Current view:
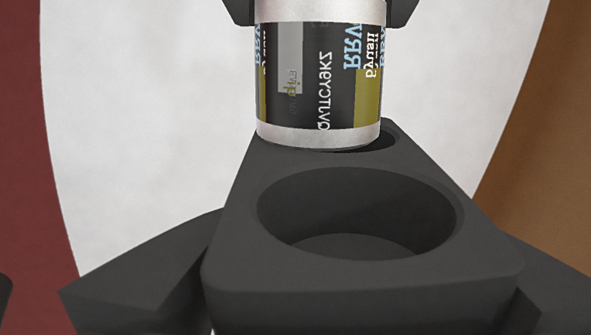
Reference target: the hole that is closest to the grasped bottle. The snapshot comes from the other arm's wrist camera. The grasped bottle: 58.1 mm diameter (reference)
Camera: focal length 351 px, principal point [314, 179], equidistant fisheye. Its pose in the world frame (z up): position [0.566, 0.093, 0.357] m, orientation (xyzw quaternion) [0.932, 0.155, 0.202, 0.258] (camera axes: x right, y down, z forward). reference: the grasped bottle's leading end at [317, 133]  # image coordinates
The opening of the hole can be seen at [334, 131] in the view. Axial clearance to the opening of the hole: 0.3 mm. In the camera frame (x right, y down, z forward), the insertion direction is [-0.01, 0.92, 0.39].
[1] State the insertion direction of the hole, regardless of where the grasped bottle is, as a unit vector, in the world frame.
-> [0.34, -0.92, 0.19]
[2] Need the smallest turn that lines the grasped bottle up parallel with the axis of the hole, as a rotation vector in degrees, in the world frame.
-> [0, 0, 0]
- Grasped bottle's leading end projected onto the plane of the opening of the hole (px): [317, 133]
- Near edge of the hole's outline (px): [335, 151]
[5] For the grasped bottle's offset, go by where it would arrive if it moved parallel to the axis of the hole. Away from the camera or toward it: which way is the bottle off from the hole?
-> toward
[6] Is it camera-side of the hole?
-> Yes.
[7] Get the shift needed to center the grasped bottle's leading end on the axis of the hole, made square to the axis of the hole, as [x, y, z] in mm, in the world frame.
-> [8.3, 2.8, -1.3]
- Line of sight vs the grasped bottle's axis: 74°
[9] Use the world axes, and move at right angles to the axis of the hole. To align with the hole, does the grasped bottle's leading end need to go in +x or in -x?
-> +x
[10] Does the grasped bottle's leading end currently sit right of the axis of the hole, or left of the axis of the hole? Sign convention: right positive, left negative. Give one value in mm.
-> -7.8
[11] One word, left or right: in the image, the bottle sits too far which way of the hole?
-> left
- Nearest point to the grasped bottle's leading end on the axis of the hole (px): [334, 131]
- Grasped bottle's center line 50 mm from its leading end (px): [320, 26]
